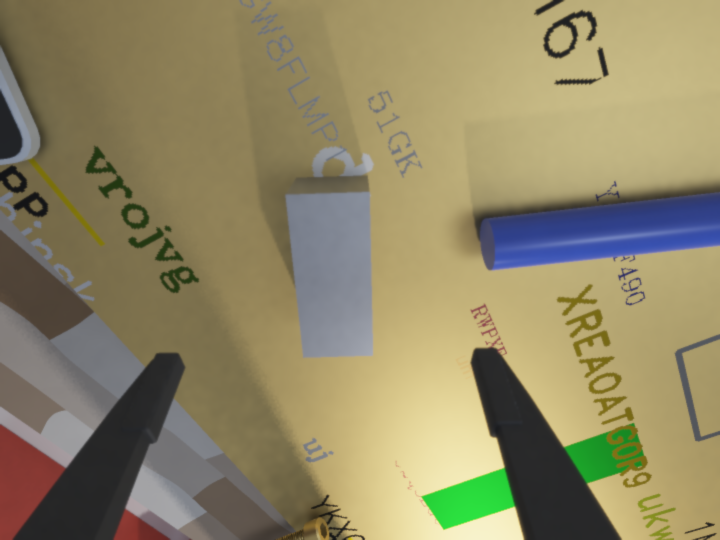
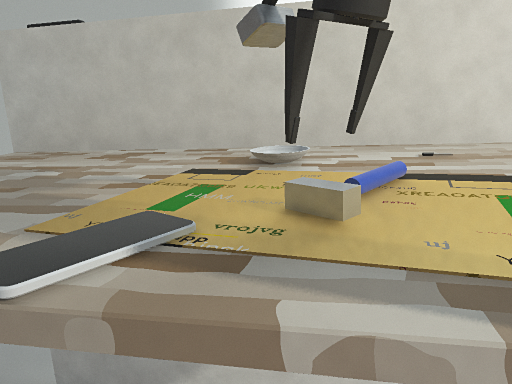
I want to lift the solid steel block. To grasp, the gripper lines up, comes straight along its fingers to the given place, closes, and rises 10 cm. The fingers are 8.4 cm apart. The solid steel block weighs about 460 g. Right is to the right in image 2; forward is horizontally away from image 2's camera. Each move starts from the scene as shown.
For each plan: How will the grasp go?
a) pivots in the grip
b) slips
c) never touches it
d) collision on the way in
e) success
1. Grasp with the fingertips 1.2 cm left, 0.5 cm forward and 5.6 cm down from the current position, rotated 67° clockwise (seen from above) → d
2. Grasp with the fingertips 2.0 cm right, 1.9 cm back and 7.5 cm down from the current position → d
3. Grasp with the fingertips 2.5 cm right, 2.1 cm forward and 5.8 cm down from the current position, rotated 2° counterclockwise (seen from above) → d
